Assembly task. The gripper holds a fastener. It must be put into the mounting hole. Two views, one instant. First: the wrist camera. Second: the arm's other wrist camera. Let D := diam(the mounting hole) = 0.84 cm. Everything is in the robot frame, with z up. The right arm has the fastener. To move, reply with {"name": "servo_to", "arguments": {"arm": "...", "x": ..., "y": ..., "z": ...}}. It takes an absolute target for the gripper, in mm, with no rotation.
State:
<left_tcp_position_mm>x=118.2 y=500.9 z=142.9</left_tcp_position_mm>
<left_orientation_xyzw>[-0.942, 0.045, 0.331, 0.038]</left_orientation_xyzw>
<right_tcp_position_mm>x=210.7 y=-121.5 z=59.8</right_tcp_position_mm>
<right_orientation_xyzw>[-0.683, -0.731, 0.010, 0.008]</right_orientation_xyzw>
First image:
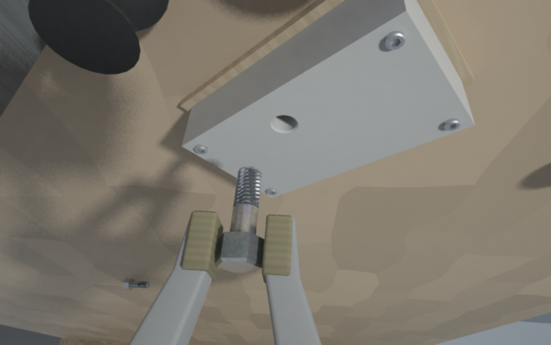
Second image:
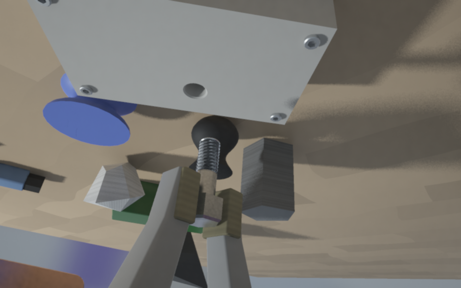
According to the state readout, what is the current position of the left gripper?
x=118.2 y=500.9 z=142.9
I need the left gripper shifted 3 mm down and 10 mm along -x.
{"name": "servo_to", "arguments": {"arm": "left", "x": 108.2, "y": 500.9, "z": 139.9}}
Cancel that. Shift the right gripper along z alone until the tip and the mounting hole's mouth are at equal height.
{"name": "servo_to", "arguments": {"arm": "right", "x": 210.7, "y": -121.5, "z": 40.9}}
